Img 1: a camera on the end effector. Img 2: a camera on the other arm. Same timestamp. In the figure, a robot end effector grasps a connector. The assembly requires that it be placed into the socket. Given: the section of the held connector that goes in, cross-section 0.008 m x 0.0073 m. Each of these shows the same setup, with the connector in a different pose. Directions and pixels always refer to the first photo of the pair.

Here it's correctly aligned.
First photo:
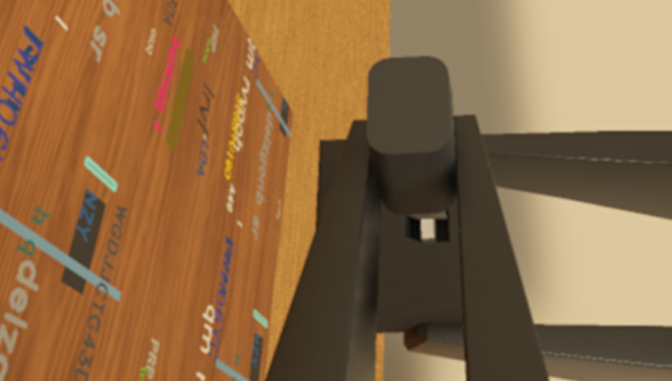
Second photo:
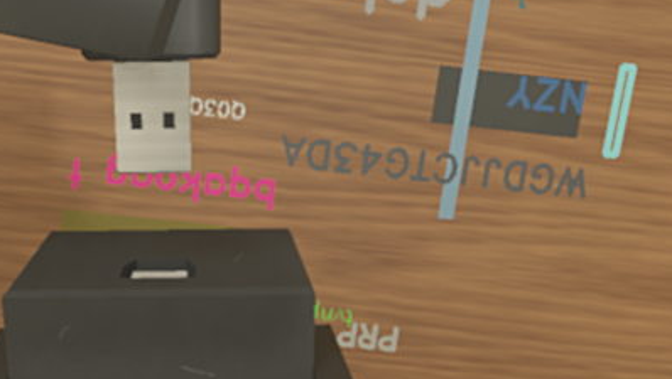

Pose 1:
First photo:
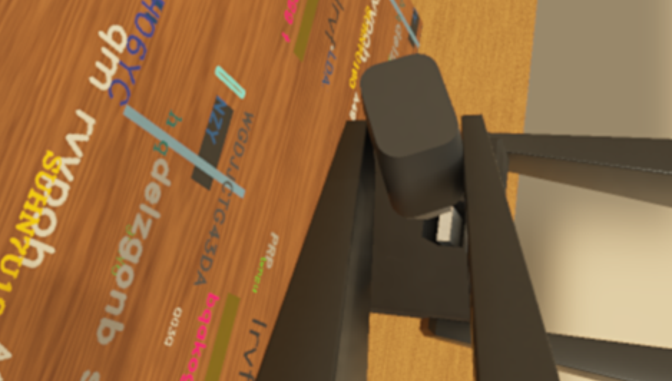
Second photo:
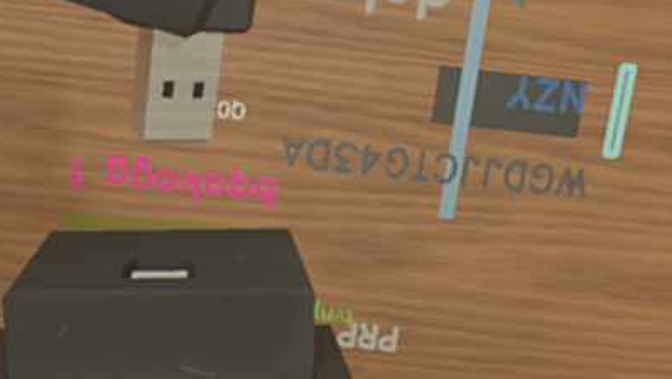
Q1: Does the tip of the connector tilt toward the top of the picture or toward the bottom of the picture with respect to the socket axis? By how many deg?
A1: 6.9 deg down

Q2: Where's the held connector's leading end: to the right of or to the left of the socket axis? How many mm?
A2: 1 mm left
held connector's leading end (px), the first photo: (423, 196)
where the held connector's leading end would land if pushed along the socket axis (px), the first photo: (440, 216)
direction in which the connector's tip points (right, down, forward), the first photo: [0.03, 0.46, 0.89]

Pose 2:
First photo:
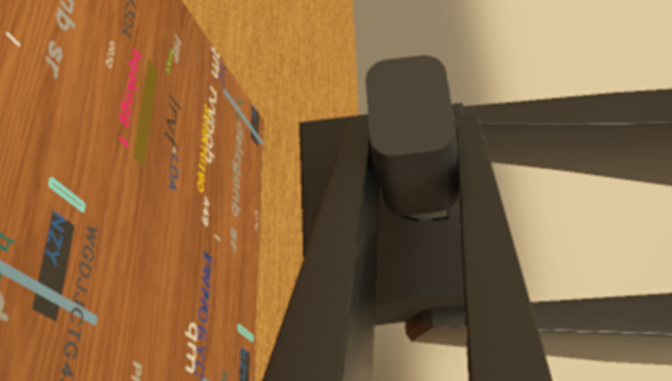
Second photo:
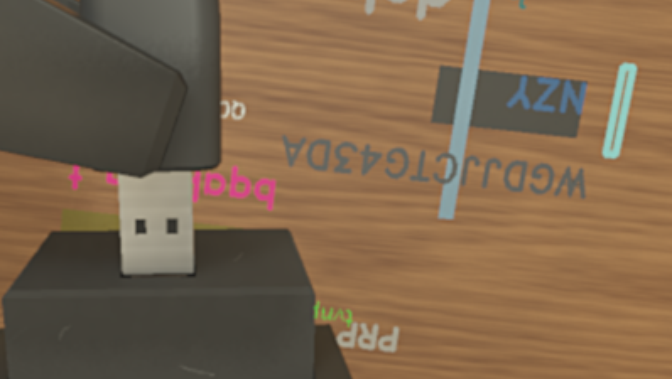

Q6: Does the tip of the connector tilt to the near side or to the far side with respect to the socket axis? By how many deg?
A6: 0.1 deg to the far side

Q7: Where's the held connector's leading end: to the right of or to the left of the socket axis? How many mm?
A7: 0 mm
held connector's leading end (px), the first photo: (422, 196)
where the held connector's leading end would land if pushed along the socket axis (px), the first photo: (422, 197)
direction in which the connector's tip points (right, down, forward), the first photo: [0.03, 0.46, 0.89]

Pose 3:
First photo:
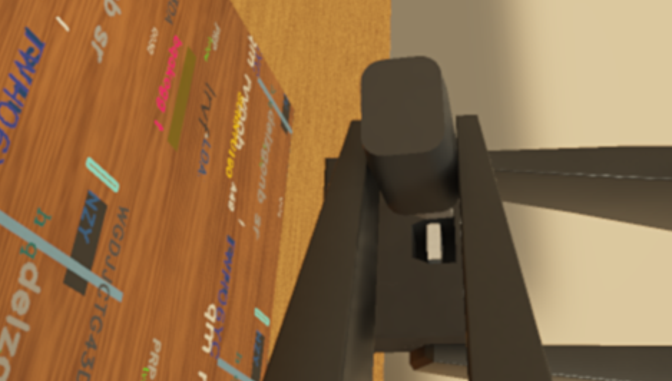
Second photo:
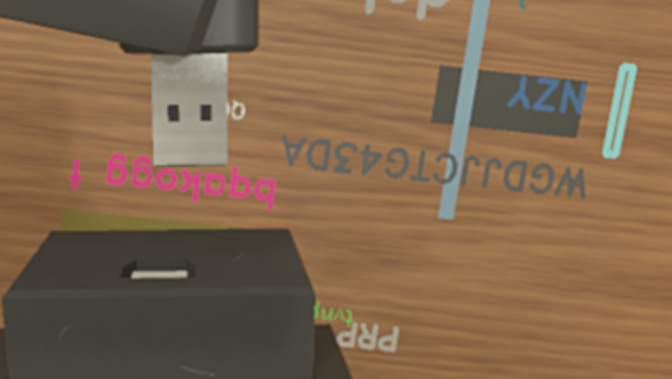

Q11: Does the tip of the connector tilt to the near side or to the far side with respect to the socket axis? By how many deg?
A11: 0.7 deg to the near side
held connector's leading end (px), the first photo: (429, 196)
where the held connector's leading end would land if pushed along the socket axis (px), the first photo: (433, 219)
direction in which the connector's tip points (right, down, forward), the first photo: [0.09, 0.45, 0.89]

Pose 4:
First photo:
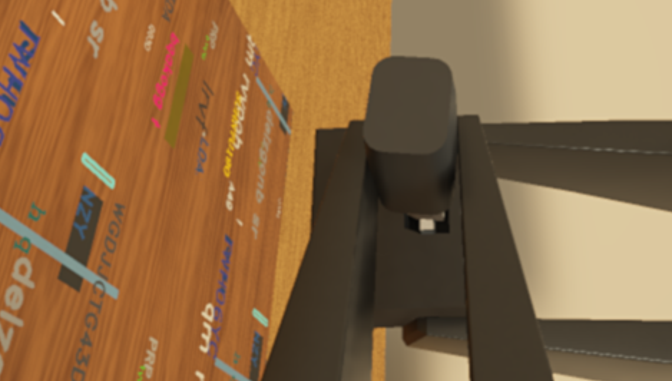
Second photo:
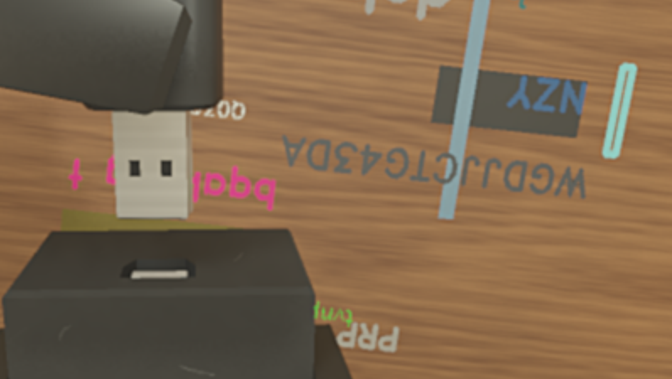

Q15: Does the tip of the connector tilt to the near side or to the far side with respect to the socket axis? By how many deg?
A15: 0.0 deg

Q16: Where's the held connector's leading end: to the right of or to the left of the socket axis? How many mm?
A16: 0 mm
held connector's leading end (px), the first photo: (423, 196)
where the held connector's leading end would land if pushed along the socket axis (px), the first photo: (426, 210)
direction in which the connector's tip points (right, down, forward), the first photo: [0.04, 0.46, 0.89]
